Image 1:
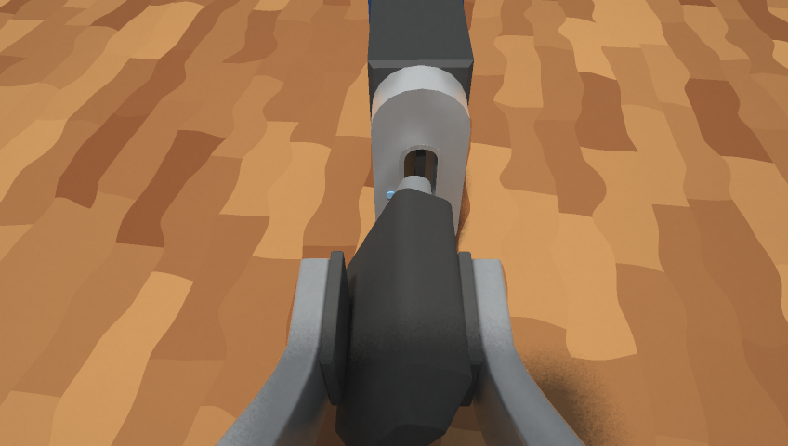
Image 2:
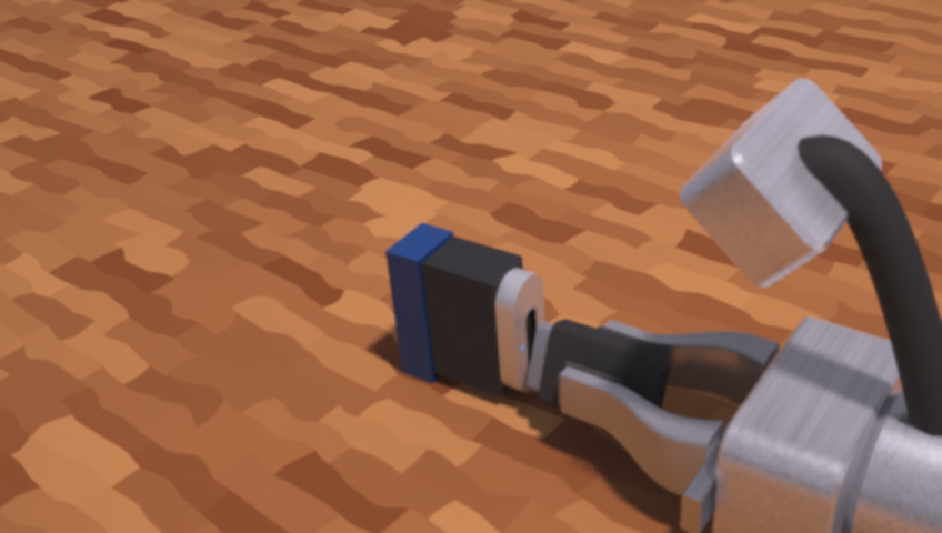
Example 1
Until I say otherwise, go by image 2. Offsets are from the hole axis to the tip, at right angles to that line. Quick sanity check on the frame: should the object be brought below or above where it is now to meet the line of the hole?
Above

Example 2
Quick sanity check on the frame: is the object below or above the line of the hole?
Below

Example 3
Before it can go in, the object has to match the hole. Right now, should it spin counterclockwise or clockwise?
counterclockwise

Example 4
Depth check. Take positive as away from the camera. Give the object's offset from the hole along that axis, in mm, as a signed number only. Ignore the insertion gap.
-2.8

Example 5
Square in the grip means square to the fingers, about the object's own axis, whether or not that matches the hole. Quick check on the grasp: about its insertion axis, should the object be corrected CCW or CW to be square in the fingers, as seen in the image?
CCW

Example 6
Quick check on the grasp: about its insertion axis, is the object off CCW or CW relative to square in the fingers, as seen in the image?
CW
